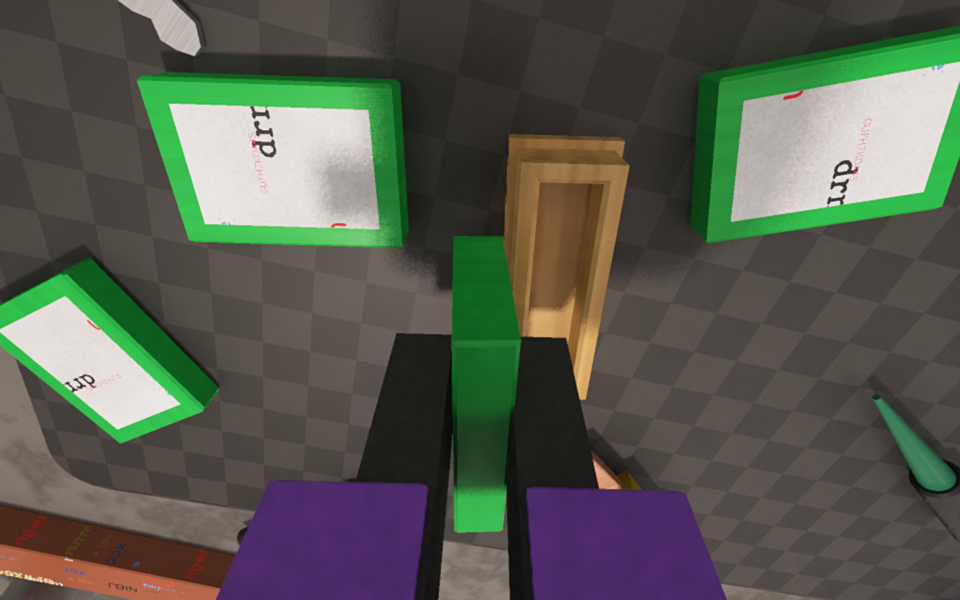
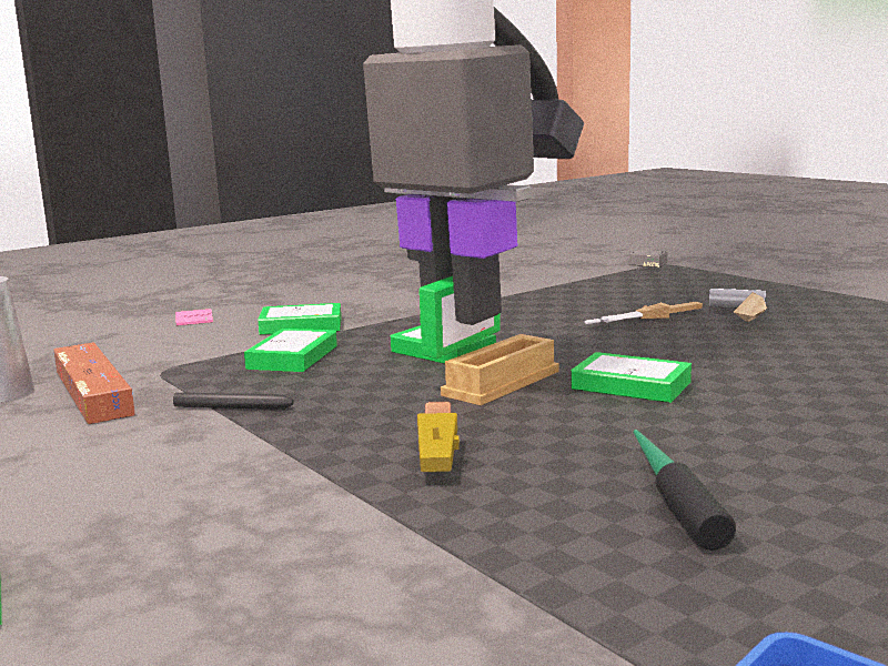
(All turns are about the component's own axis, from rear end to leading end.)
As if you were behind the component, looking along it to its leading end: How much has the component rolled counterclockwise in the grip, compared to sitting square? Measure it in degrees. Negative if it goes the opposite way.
0
